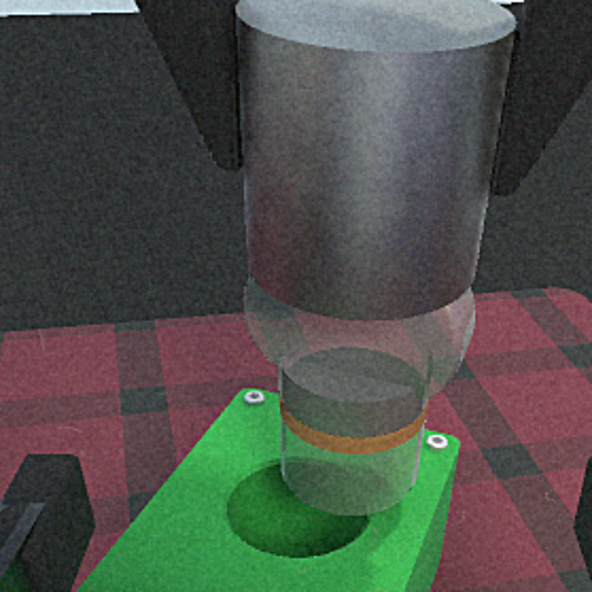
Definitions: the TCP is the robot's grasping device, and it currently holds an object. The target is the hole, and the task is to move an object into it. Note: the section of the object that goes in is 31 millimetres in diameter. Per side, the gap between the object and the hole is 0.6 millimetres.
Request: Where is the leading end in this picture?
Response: (349, 469)
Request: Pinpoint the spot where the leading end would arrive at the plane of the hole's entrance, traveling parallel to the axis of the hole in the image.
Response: (347, 491)
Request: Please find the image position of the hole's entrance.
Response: (297, 503)
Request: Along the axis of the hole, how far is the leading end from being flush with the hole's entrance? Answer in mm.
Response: 6.8 mm
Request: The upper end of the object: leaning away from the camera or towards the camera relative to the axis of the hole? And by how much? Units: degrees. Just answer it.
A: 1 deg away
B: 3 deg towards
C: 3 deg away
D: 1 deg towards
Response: B
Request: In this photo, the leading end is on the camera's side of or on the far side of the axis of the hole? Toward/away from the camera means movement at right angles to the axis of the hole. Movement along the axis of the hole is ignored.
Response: far side
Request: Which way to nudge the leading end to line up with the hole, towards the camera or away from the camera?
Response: towards
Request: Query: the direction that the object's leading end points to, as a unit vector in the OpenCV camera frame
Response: [-0.04, 0.75, 0.66]
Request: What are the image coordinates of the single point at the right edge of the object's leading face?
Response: (413, 471)
